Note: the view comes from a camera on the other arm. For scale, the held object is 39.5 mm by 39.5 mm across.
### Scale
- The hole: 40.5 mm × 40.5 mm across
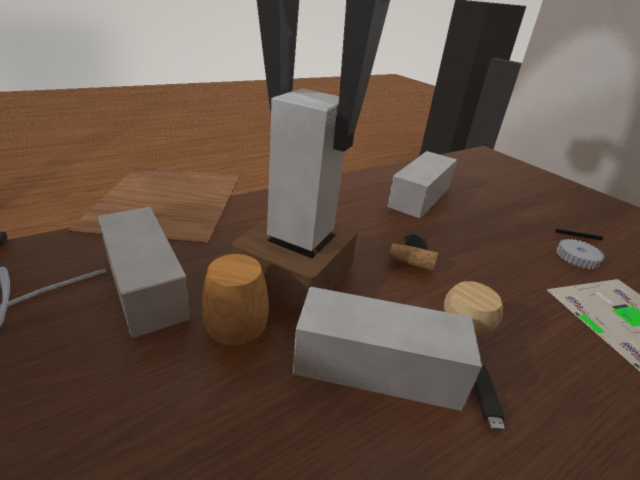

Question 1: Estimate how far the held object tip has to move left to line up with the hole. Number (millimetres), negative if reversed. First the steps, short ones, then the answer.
Bottom at x=301, y=232, hole at x=302, y=237
Gap along the axis ≈ 4.2 mm
Pushed straight in, it lands at x=301, y=236
Its miss has a component of 1.7 px left
Scale that way ≈ 1.24 px/mm
Offset = 1.7 / 1.24 = 1.4 mm
Answer: -1.4

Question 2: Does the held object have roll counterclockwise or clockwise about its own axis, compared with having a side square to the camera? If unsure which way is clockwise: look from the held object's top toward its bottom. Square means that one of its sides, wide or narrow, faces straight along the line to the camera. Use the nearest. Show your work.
Across its bottom, its midline runs from x=281, y=225 to x=322, y=239
Square to the camera, that would run from x=277, y=230 to x=324, y=234
So it's rolled about 26° clockwise
Answer: Clockwise

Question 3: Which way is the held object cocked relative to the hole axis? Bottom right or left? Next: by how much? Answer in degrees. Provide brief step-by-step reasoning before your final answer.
Bottom at x=301, y=232
50 mm back along its center line: x=306, y=174
If it were straight, that would be at x=305, y=174
The difference has a component of 0.9 px right
At about 1.36 px/mm, that's 0.9 / 1.36 = 0.7 mm
Its top leans asin(0.7 / 50) = 1° that way, so its bottom points left
Answer: 1 deg left
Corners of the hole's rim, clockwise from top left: x=267, y=240, x=294, y=219, x=336, y=234, x=312, y=257
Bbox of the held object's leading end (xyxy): [268, 215, 332, 250]
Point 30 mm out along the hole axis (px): x=305, y=204
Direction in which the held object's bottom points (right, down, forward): [-0.09, 0.84, 0.53]
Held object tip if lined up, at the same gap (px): x=303, y=232
